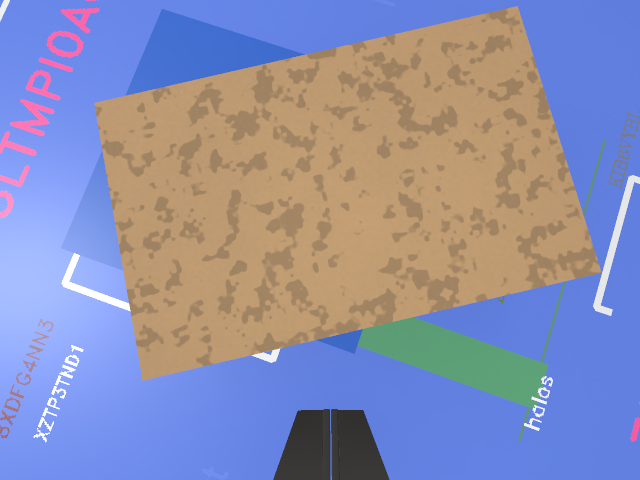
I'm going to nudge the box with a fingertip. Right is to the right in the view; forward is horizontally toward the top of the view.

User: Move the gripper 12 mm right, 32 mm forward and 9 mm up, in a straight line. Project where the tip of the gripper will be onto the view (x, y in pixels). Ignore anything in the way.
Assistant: (392, 259)

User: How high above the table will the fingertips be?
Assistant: 18 mm

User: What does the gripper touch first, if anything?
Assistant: The box

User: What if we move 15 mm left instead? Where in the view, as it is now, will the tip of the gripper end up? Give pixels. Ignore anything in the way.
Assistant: (259, 417)
